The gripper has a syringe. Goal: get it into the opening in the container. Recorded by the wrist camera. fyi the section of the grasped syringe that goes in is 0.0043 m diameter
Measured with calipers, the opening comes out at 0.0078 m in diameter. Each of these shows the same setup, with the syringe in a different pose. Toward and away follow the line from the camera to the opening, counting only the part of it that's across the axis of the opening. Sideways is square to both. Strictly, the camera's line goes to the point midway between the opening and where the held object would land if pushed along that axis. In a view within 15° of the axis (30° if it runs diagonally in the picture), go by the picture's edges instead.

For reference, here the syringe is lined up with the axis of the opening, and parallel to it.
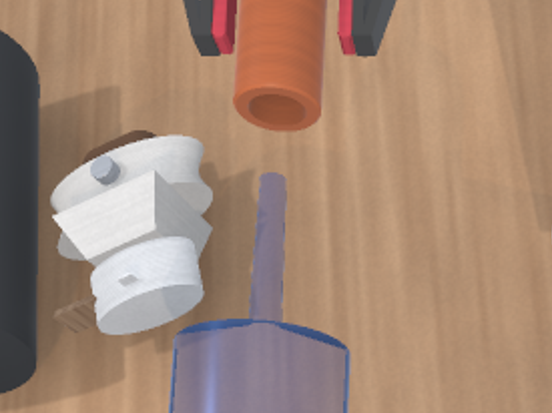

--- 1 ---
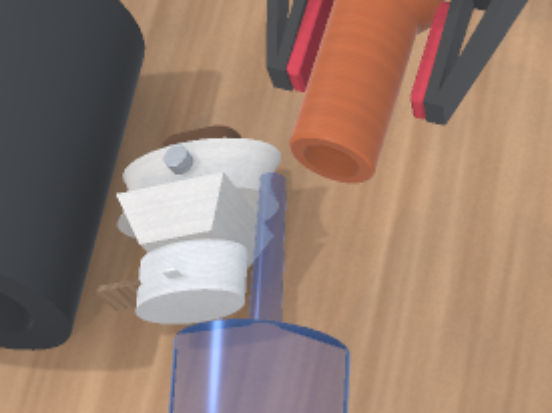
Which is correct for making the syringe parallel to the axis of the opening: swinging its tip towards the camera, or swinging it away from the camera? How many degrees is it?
4° towards
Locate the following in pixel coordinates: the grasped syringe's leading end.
(273, 178)
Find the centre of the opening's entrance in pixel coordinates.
(331, 161)
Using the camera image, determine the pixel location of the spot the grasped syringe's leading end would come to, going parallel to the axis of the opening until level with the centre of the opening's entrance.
(281, 153)

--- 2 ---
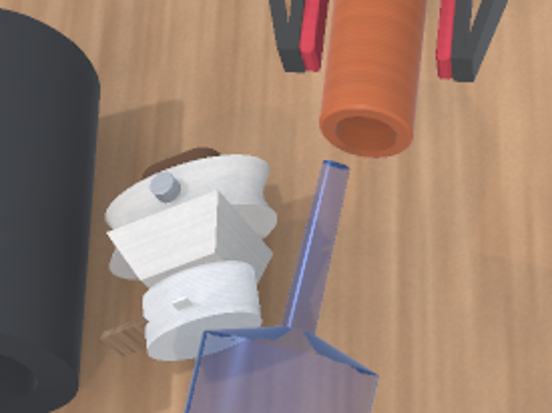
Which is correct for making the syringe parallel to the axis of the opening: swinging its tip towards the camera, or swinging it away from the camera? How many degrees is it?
17° away
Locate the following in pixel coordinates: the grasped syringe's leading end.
(336, 164)
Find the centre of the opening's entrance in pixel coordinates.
(365, 134)
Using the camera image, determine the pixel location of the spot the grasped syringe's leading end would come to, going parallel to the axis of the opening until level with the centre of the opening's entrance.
(339, 137)

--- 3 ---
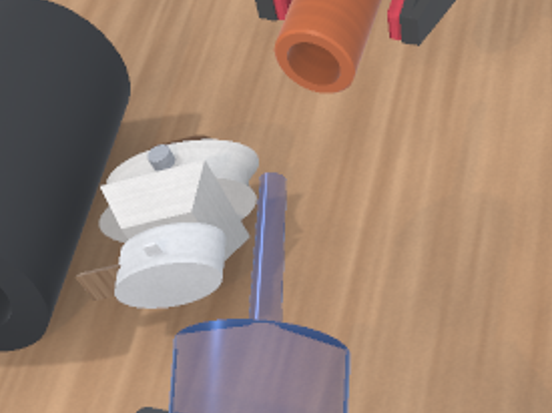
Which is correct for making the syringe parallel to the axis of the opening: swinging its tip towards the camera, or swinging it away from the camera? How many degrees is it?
7° away
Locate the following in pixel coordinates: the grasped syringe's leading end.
(273, 178)
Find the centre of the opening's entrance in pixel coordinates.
(313, 64)
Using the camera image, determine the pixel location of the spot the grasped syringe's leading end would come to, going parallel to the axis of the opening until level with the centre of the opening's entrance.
(318, 58)

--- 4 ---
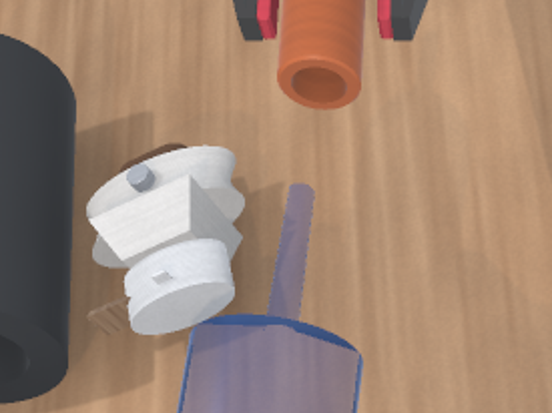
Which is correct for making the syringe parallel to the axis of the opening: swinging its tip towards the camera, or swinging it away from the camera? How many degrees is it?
1° away
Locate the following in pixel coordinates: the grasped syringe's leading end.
(302, 190)
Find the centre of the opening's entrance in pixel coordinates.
(319, 85)
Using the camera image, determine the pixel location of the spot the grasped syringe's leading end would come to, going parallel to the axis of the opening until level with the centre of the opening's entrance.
(309, 83)

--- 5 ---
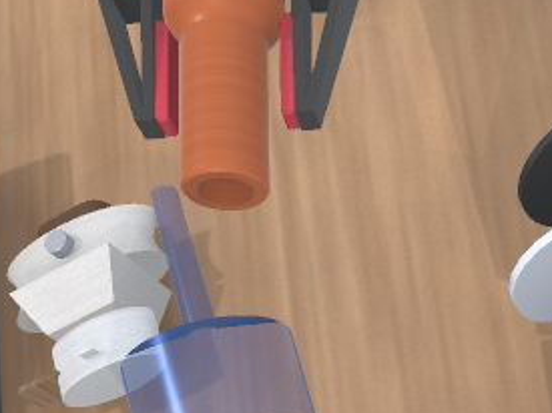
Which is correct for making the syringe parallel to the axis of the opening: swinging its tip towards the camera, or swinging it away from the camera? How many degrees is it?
4° towards
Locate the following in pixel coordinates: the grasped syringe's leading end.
(163, 192)
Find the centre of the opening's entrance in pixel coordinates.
(225, 191)
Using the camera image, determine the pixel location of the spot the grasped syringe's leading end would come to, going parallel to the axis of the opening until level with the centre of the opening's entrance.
(163, 188)

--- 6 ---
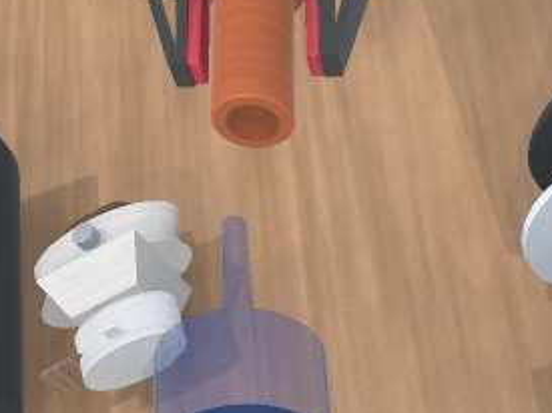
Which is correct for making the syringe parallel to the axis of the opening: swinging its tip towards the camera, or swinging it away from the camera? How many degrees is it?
9° towards
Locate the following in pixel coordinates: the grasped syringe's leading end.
(234, 223)
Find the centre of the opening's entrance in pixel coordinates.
(252, 123)
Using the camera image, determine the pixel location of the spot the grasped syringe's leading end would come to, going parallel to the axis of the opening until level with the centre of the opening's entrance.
(235, 149)

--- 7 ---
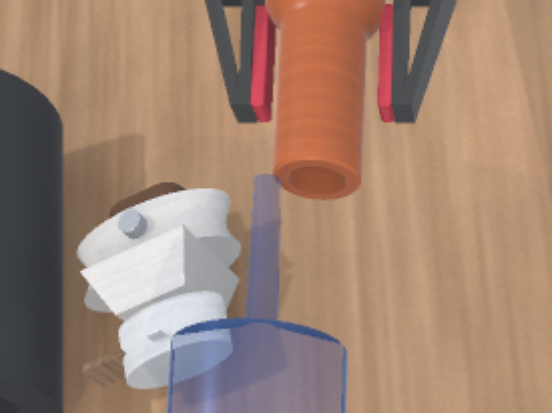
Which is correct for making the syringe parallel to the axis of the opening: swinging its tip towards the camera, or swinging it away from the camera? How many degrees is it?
1° towards
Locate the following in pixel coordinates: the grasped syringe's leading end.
(267, 180)
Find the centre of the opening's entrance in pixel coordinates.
(317, 180)
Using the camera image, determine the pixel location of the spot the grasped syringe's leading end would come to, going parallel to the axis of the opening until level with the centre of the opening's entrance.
(267, 179)
